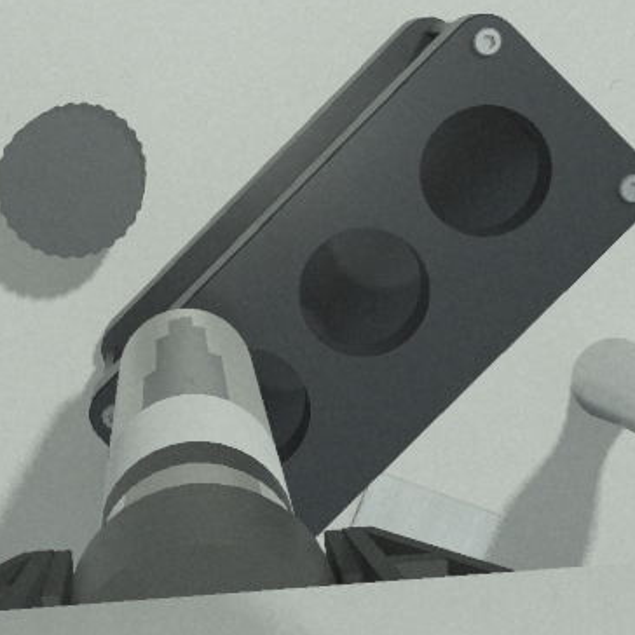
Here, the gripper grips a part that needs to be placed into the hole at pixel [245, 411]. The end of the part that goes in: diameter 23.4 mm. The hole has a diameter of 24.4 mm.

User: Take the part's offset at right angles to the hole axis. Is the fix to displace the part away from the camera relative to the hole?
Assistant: Yes
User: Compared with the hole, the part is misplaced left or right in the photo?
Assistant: Left
